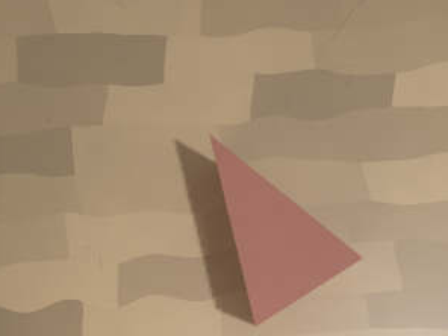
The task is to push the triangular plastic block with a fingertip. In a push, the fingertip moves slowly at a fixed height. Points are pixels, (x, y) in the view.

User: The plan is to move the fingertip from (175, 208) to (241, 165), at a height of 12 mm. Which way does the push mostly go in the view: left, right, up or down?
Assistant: right

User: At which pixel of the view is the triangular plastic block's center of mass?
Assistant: (274, 247)

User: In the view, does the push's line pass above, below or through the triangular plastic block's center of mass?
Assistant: Above it

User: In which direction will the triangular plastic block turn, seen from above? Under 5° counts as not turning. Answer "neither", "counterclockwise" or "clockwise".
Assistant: clockwise
